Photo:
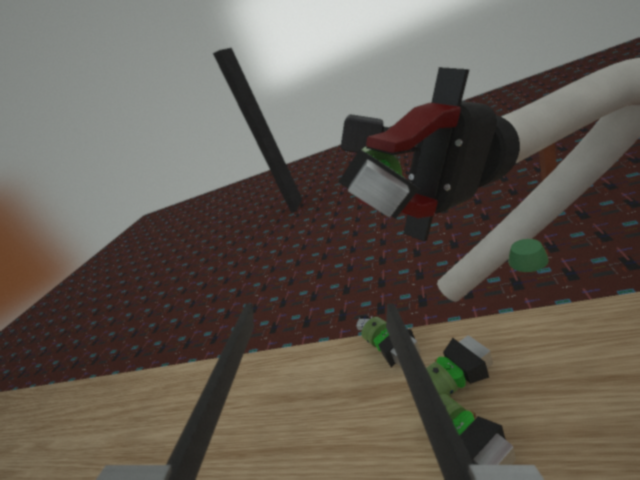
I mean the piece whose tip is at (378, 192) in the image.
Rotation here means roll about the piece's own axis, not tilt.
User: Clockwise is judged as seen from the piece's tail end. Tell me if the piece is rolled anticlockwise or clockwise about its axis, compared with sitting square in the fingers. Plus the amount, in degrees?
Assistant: anticlockwise, 26°
